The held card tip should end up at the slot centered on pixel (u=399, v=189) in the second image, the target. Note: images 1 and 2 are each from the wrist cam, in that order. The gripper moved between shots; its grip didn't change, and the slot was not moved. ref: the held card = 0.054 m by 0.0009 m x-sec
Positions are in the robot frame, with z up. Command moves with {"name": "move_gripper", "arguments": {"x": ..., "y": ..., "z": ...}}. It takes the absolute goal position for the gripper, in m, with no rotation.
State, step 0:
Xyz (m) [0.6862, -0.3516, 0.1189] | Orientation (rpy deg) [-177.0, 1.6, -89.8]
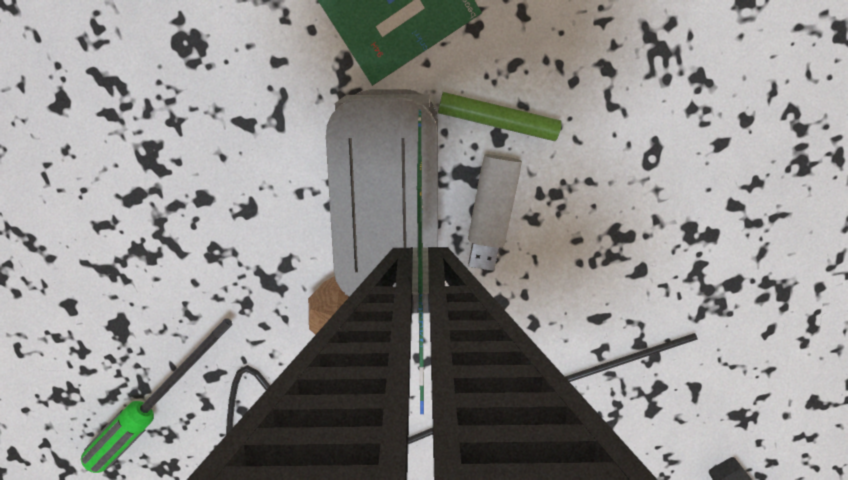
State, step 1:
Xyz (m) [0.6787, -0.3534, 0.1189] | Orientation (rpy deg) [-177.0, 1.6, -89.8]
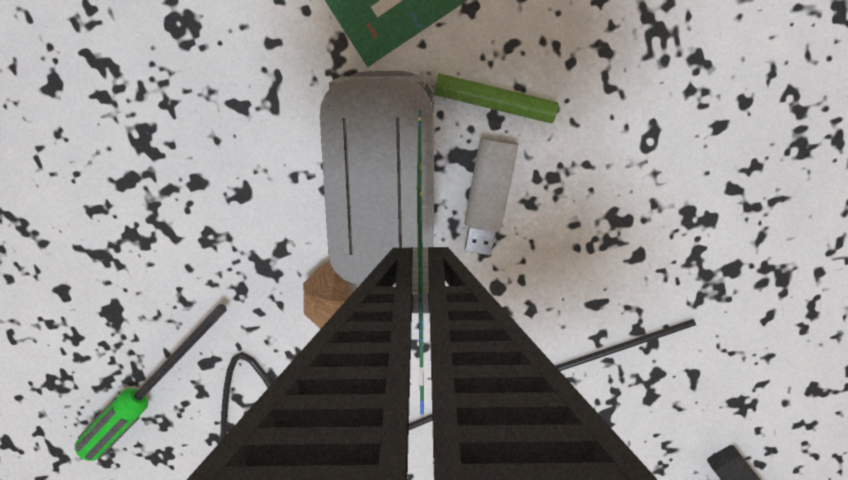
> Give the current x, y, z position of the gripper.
[0.6787, -0.3534, 0.1189]
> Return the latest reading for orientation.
[-177.0, 1.6, -89.8]
